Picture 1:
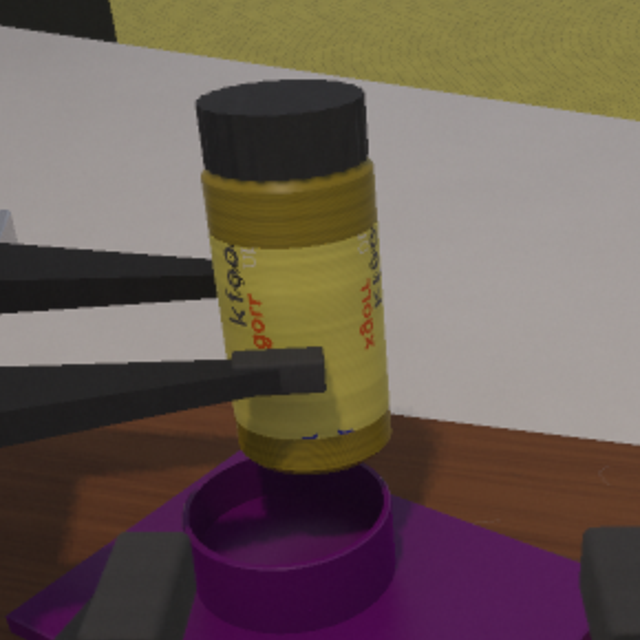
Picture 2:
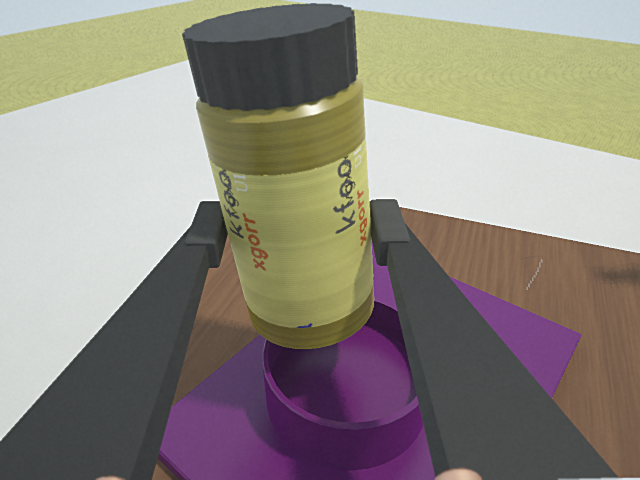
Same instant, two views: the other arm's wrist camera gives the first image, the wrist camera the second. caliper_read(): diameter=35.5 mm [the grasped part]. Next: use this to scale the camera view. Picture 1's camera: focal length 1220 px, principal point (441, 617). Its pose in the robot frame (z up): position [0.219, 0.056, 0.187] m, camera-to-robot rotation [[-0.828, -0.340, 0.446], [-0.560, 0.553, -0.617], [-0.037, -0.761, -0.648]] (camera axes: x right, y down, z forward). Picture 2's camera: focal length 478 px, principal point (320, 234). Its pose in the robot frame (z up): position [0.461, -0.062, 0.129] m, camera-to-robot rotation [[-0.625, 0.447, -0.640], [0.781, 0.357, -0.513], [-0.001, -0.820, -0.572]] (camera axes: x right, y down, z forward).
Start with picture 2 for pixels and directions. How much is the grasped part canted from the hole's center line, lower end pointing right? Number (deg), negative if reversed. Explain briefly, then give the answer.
Lower end at (312, 306)
50 mm back along its center line: (287, 143)
If it were straight, that would be at (309, 143)
The difference has a component of 22.7 px left
At about 4.42 px/mm, that's 22.7 / 4.42 = 5.1 mm
Its upper end leans asin(5.1 / 50) = 6° that way, so its lower end points right
Answer: 6

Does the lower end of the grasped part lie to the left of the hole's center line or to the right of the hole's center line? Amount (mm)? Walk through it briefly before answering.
Lower end at (312, 306), hole at (348, 350)
Gap along the axis ≈ 9.6 mm
Pushed straight in, it lands at (312, 330)
Its miss has a component of 36.0 px left
Scale that way ≈ 3.45 px/mm
Offset = 36.0 / 3.45 = 10.4 mm
Answer: Left, 10.4 mm

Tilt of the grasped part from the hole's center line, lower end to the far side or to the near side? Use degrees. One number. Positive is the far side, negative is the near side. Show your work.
Lower end at (312, 306)
50 mm back along its center line: (287, 143)
If it were straight, that would be at (309, 143)
The difference has a component of 0.5 px to the far side
At about 1.86 px/mm, that's 0.5 / 1.86 = 0.3 mm
Its upper end leans asin(0.3 / 50) = 0° that way
Answer: 0

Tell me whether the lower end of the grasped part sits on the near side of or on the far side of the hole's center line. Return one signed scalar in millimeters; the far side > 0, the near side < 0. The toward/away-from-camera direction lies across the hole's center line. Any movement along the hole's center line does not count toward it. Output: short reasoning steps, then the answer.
Picture 2: lower end at (312, 306), hole at (348, 350)
Picture 1: lower end at (316, 443), hole at (286, 504)
Let g be the gap along the axis, d the offset away from picture 2's camera, and s the offset to the right in picture 2
s ≈ -10.4 mm
In picture 2 it looks 11.6 mm out along the axis: 0.66 g + 0.75 d + 0.04 s = 11.6
In picture 1 it looks 13.3 mm out along the axis: 0.82 g - 0.07 d - 0.56 s = 13.3
Solving: g = 9.8 mm, d = 7.4 mm
Answer: 7.4
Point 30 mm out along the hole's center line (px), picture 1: (270, 390)
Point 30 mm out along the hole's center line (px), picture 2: (352, 268)
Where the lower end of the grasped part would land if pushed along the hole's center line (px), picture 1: (320, 477)
